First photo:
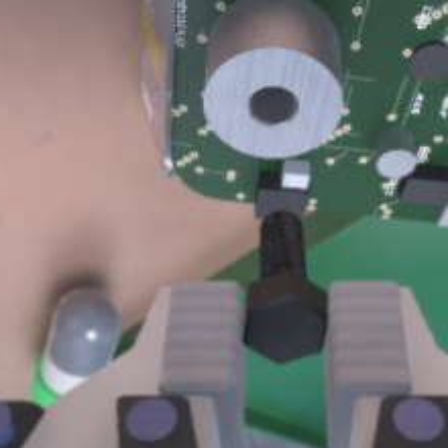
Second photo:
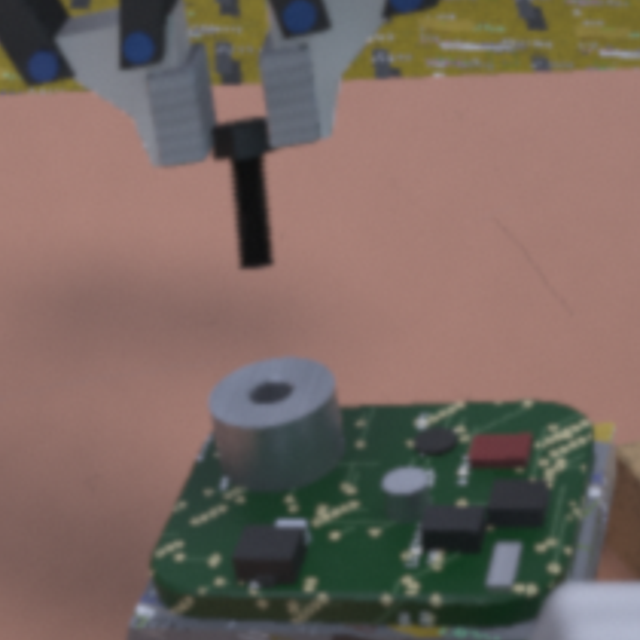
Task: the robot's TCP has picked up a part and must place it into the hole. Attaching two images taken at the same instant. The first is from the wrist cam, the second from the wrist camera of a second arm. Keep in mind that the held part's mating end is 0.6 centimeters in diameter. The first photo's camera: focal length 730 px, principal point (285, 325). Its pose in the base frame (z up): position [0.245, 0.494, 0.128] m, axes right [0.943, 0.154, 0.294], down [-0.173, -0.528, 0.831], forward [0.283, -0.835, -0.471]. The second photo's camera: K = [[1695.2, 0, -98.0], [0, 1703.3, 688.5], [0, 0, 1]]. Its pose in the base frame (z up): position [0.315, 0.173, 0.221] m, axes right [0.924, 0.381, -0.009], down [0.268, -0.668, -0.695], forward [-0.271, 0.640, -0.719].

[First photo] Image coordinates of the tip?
(281, 227)
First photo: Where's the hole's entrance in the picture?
(273, 107)
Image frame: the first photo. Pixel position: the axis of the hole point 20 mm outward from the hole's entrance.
(272, 205)
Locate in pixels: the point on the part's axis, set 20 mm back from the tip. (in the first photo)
(285, 318)
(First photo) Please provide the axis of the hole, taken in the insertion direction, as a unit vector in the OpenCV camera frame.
[0.00, -0.85, 0.53]
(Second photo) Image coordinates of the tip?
(256, 266)
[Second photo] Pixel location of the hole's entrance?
(270, 391)
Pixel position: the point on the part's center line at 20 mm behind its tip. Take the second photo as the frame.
(244, 138)
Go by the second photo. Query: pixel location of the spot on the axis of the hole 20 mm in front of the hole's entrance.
(252, 287)
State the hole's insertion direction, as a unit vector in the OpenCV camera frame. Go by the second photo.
[0.28, 0.74, 0.61]
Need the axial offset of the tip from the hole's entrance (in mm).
23.8 mm
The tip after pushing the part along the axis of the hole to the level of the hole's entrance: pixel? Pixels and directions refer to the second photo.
(278, 391)
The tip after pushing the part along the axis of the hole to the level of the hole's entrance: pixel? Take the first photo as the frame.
(281, 108)
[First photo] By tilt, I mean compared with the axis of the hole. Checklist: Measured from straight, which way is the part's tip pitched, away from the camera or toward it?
The tip is pitched 19° away from the camera.
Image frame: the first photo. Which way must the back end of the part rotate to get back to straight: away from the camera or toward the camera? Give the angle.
Away from the camera, 19°
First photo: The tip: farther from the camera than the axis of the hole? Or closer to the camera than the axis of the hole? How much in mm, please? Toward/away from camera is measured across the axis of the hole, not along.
farther, 0.2 mm
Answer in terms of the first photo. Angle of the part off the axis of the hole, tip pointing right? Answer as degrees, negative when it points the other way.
-1
